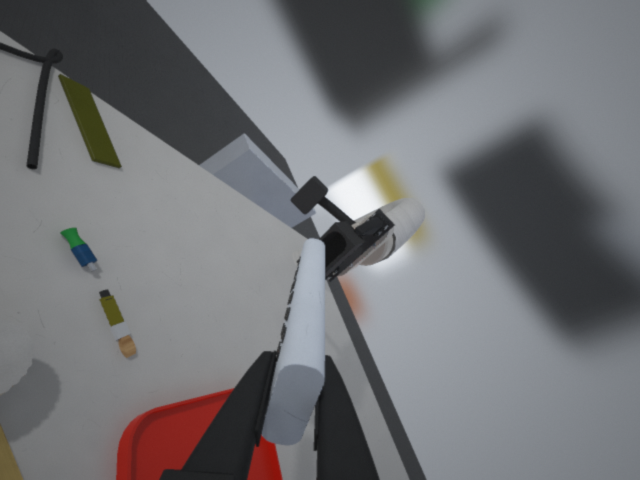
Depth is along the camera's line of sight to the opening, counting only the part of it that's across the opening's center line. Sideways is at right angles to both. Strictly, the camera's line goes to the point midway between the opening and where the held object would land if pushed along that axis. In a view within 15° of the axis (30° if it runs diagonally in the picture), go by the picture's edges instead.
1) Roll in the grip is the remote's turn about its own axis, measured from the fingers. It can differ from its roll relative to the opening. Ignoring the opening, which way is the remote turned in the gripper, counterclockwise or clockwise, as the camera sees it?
It's turned clockwise in the gripper.
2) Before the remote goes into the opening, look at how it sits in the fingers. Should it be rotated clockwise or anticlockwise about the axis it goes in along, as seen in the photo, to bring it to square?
It should be rotated anticlockwise.
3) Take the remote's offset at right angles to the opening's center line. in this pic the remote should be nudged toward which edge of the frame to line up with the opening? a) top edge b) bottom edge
a
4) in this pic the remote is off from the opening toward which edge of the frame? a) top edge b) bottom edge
b
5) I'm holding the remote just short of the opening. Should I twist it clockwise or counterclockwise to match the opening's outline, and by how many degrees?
Clockwise, 26 degrees.
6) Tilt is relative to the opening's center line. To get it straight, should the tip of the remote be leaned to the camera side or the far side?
Lean it 16° to the camera side.
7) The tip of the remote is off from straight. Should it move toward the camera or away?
toward
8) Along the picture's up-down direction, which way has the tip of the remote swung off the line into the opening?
Upward
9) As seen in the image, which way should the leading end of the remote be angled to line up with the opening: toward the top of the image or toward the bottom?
bottom
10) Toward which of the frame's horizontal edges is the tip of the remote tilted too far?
Toward the top edge
